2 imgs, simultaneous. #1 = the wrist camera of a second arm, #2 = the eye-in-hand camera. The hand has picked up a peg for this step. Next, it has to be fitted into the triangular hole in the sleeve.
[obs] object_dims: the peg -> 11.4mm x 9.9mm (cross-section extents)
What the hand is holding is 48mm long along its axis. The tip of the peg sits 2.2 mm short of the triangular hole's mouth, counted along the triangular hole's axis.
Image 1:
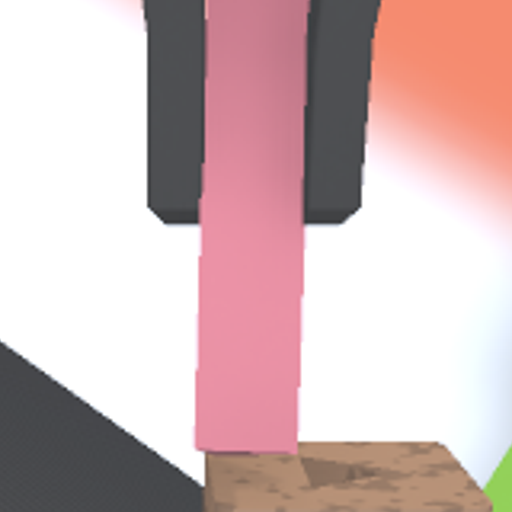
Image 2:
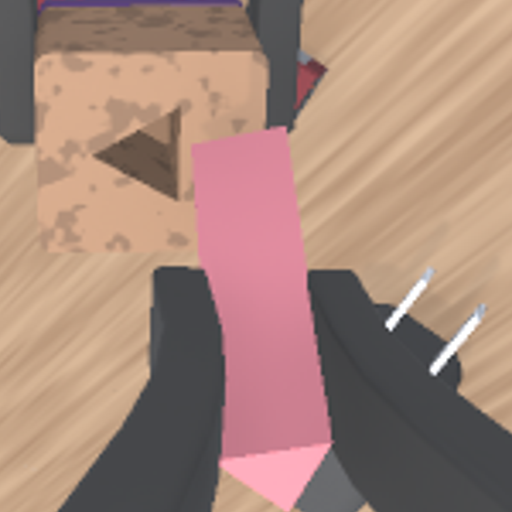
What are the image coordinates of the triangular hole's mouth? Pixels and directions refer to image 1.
(338, 471)
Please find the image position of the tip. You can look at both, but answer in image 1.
(236, 453)
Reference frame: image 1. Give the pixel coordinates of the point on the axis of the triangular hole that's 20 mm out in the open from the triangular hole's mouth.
(350, 280)
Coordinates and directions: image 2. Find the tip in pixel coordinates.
(243, 156)
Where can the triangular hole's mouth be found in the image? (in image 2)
(150, 155)
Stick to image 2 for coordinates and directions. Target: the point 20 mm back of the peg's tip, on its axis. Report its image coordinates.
(255, 271)
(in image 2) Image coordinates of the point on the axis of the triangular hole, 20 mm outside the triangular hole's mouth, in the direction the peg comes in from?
(159, 220)
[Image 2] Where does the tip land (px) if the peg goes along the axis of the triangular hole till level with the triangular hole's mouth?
(241, 149)
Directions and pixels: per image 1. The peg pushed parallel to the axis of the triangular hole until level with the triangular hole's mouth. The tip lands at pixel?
(235, 473)
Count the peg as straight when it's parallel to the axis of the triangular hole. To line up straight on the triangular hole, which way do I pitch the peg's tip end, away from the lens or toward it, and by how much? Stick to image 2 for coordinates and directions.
Away from the lens, 17.8°
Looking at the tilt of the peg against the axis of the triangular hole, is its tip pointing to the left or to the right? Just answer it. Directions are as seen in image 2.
right
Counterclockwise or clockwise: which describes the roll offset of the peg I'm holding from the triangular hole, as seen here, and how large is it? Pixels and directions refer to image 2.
Clockwise, 15.8°.
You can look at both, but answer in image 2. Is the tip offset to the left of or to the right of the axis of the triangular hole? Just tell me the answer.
right
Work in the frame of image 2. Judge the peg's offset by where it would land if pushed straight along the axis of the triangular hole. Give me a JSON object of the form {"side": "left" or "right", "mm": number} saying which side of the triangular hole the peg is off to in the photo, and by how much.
{"side": "right", "mm": 11}
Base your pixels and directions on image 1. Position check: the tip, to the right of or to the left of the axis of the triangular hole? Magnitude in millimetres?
11 mm left
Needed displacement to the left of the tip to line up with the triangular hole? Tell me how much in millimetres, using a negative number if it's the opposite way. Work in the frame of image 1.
-11
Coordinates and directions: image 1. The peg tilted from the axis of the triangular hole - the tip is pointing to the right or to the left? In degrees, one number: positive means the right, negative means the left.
0.7
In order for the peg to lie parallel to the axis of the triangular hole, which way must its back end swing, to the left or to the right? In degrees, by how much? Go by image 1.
0.7° right
